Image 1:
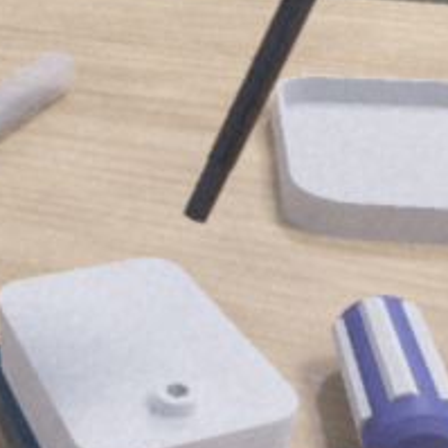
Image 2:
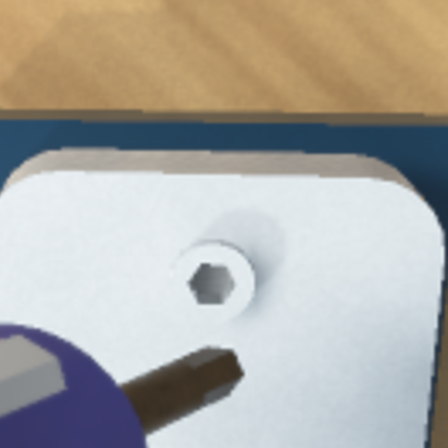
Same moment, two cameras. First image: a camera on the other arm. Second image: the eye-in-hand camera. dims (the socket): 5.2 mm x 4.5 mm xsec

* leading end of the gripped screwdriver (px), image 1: [193, 218]
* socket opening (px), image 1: [177, 390]
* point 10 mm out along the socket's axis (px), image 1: [181, 349]
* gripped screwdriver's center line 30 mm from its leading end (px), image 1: [279, 40]
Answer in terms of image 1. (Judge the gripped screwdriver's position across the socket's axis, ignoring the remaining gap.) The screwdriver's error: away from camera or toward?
Away from the camera.
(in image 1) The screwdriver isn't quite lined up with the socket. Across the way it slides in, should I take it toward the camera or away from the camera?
toward
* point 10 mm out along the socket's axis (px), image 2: [213, 302]
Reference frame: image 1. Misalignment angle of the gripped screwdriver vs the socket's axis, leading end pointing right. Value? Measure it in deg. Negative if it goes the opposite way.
-19
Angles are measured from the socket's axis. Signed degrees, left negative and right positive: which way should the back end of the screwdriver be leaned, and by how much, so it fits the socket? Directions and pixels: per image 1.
-19°
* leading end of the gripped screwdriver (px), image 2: [219, 370]
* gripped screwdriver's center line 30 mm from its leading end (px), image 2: [83, 433]
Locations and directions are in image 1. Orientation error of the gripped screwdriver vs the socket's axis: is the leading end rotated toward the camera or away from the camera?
toward
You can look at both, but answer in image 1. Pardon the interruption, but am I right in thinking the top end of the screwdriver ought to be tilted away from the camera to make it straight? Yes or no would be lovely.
No
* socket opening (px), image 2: [211, 284]
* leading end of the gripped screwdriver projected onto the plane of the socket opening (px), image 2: [211, 292]
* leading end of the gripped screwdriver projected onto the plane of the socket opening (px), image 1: [175, 387]
